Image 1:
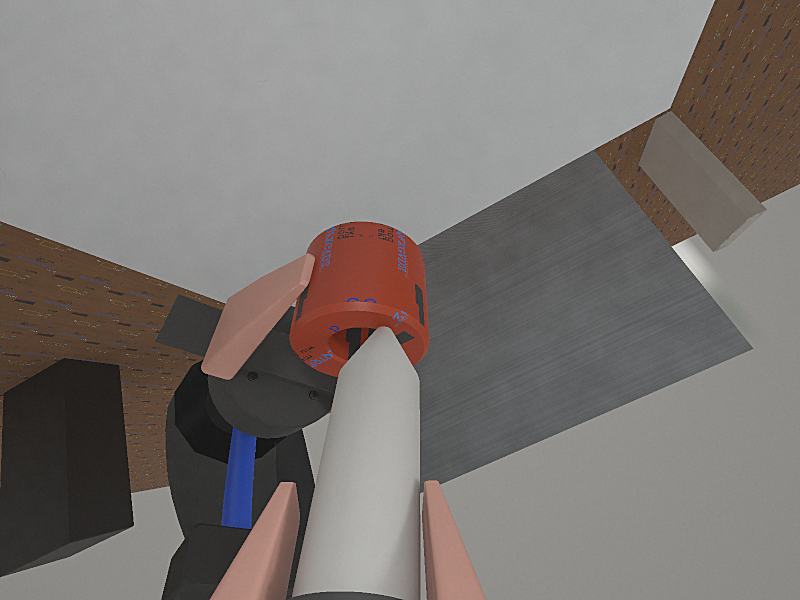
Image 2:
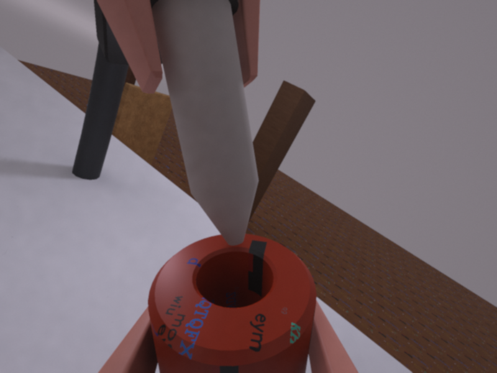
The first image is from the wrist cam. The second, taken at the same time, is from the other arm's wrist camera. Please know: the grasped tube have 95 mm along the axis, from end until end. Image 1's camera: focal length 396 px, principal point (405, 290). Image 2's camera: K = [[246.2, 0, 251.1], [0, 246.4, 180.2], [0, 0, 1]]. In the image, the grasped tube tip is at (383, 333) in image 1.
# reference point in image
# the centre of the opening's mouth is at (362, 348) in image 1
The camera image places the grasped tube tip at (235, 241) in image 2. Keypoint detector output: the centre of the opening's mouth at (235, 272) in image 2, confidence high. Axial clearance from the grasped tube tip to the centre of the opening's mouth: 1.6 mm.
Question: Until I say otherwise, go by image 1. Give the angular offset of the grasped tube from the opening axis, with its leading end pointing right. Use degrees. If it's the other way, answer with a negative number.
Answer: 4
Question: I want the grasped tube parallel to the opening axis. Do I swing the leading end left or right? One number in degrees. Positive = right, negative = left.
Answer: -4
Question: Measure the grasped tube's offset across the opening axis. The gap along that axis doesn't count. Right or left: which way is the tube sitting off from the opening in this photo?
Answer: right
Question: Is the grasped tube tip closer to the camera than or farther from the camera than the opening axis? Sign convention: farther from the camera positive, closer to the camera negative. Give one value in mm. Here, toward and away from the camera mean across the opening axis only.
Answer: -13.3
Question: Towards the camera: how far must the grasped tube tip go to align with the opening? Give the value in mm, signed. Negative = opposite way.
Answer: -13.3
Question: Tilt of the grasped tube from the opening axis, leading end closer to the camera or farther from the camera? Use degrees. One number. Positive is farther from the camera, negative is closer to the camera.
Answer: 13
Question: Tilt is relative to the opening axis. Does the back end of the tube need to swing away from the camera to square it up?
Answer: Yes
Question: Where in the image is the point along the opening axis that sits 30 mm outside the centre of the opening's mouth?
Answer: (357, 425)
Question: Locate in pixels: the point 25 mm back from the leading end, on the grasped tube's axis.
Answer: (378, 388)
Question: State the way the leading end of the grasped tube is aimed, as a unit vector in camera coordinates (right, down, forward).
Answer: [0.03, -0.59, 0.81]
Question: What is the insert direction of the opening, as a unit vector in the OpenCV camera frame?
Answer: [-0.02, -0.76, 0.64]
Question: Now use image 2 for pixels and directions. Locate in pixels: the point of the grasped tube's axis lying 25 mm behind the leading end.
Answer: (224, 180)
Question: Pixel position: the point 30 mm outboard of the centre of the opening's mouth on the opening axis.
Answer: (234, 191)
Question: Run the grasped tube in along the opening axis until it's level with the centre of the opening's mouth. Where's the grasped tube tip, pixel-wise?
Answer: (235, 244)
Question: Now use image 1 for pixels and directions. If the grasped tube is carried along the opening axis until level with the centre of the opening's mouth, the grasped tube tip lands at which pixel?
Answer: (383, 329)
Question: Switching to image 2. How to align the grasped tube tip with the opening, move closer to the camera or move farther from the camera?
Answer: Closer
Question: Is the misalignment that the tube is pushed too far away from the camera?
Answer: Yes
